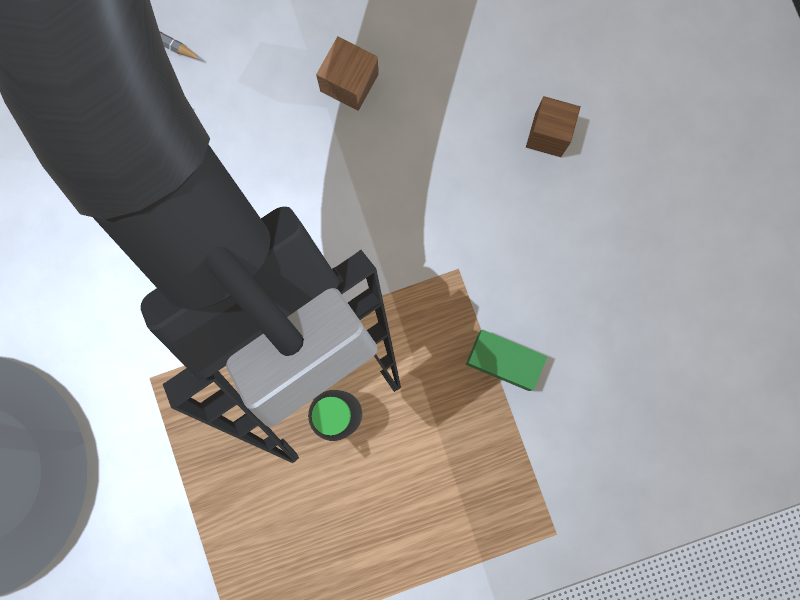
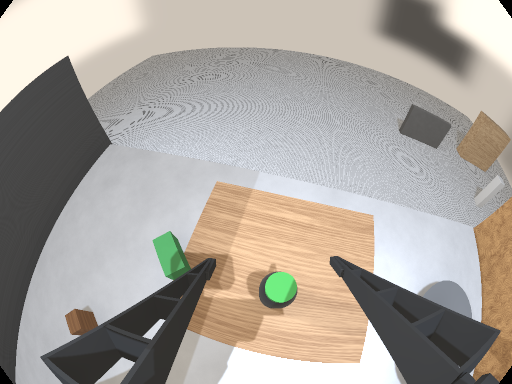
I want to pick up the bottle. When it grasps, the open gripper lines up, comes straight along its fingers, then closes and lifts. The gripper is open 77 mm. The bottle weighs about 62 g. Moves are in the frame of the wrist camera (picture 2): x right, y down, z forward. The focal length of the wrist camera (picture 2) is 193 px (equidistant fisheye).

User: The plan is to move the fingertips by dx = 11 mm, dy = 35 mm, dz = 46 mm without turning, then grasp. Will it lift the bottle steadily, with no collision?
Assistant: Yes

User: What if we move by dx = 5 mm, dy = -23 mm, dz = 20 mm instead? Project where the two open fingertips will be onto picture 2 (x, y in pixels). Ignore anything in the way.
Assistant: (227, 223) and (328, 222)

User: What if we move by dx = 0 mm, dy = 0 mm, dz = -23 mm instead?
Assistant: (208, 275) and (342, 272)
